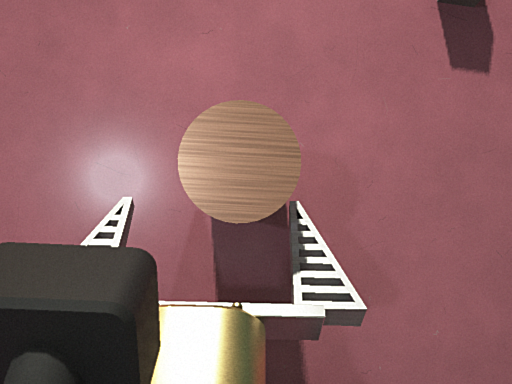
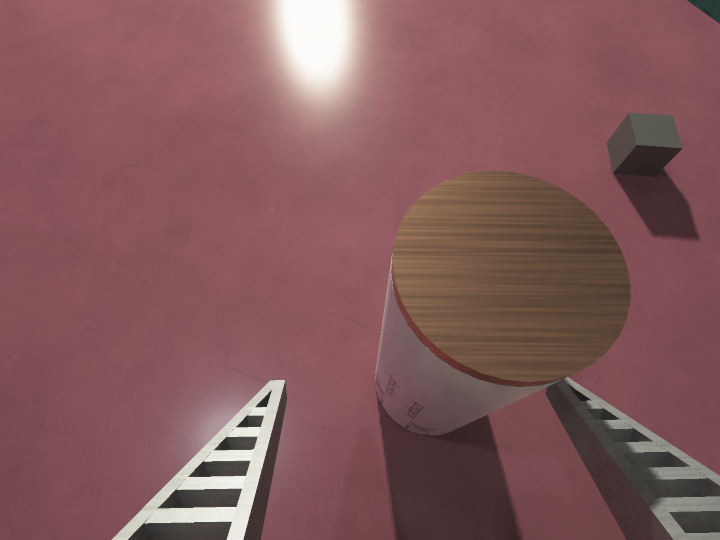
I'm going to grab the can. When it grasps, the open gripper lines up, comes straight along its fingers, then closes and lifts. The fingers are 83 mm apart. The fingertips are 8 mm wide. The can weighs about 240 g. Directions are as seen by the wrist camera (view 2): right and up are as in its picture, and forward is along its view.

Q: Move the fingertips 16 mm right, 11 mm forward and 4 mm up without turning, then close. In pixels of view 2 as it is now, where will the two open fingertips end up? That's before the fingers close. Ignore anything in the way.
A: (339, 370) and (580, 365)

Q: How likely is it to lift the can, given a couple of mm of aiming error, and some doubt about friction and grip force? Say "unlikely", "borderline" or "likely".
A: likely
